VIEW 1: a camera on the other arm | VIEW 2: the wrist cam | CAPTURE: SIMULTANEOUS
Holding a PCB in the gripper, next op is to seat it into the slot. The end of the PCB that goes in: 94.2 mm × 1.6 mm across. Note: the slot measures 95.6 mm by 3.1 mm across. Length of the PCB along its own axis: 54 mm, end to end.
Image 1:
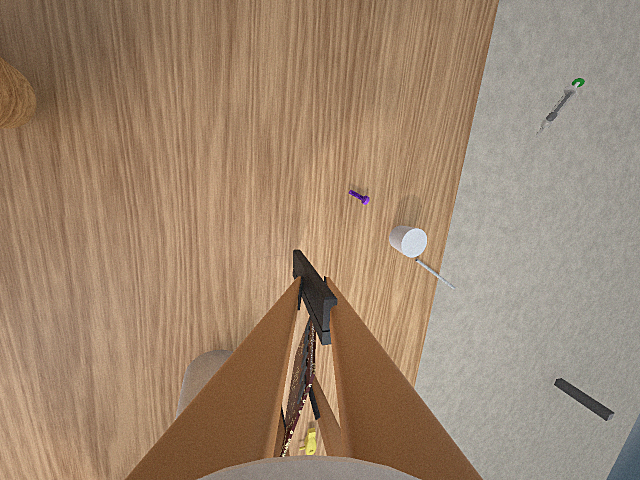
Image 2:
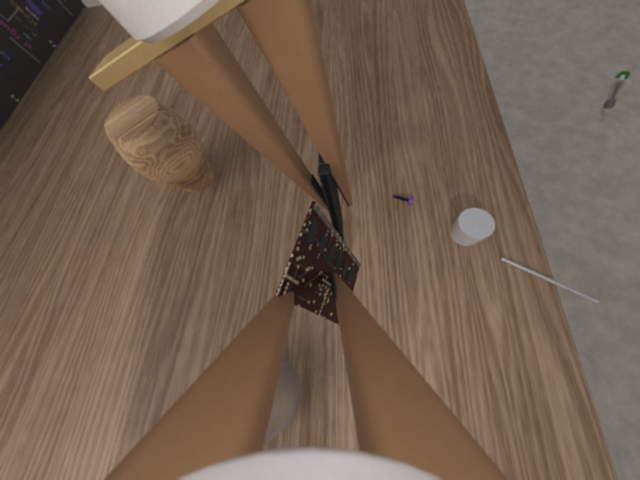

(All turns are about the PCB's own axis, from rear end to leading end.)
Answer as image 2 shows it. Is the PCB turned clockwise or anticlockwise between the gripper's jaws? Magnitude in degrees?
Anticlockwise, 27°
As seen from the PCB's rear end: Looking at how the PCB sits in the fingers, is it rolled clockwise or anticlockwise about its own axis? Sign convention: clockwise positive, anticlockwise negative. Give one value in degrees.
-27
